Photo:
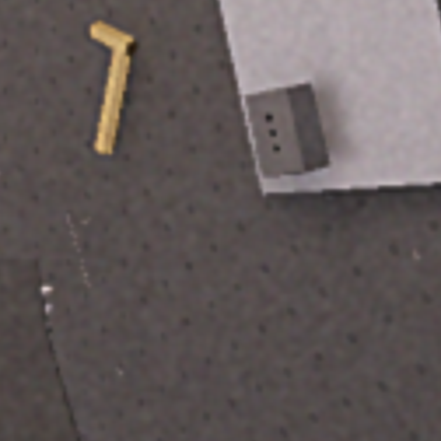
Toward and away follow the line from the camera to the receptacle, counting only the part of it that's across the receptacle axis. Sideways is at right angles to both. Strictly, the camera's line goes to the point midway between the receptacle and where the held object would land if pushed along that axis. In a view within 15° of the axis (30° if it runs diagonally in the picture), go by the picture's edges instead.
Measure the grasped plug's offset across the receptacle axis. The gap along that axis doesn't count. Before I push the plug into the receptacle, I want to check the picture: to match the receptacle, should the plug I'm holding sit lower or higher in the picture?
higher
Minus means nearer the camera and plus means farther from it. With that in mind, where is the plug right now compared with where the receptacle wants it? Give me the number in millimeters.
-7 mm
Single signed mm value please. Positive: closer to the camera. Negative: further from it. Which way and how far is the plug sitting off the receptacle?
7
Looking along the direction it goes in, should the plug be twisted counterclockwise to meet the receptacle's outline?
Yes.
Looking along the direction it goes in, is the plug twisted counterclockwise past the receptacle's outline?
No.
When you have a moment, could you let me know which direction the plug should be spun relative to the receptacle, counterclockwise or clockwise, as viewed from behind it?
Counterclockwise
